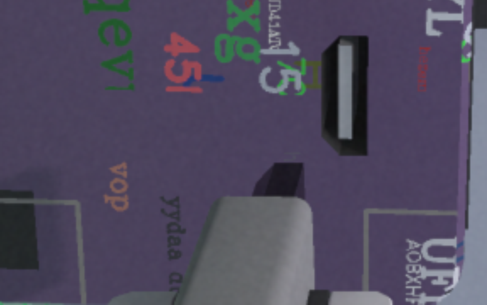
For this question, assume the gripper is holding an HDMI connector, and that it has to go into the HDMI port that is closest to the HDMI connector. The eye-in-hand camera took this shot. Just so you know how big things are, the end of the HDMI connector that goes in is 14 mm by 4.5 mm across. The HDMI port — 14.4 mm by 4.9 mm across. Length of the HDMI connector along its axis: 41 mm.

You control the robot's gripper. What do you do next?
Move the HDMI connector 3 mm to the right and 3 mm nearer to the camera. Then push it straight in.
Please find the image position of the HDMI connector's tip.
(282, 227)
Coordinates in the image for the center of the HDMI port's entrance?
(344, 96)
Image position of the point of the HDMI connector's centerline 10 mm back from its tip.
(263, 293)
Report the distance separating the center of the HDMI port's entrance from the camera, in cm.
15.5 cm
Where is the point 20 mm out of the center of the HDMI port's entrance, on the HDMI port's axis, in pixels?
(324, 208)
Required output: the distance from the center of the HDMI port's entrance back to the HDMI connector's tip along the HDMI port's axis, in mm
19
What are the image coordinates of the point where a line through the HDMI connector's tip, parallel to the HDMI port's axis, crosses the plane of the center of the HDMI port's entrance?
(307, 118)
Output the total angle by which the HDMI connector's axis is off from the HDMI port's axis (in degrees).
2.5
